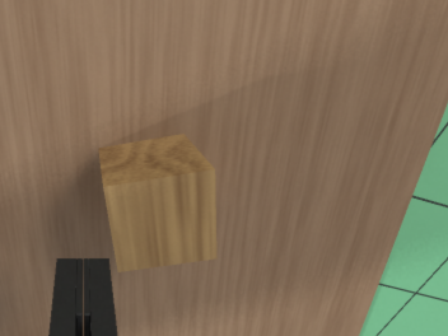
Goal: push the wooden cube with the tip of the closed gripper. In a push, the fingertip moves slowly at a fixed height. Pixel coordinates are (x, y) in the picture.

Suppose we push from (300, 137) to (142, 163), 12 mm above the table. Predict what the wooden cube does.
It slides, and turns counterclockwise by about 25° (seen from above).
